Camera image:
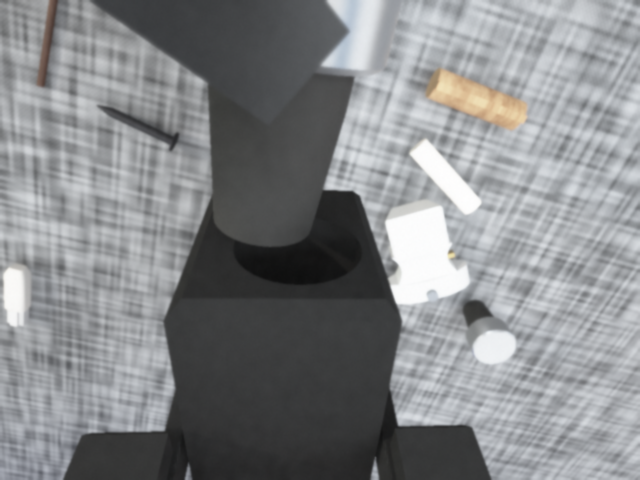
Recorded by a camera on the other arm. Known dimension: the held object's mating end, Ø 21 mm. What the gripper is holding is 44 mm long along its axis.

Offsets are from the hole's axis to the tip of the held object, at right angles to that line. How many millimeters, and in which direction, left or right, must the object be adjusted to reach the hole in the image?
6 mm, right
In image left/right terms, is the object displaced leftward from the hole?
Yes
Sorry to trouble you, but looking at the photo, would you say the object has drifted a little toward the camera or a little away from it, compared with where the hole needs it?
away
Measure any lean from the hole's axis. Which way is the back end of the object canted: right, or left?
It's canted right.
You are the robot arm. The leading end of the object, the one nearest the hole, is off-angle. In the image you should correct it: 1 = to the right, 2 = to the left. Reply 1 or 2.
1
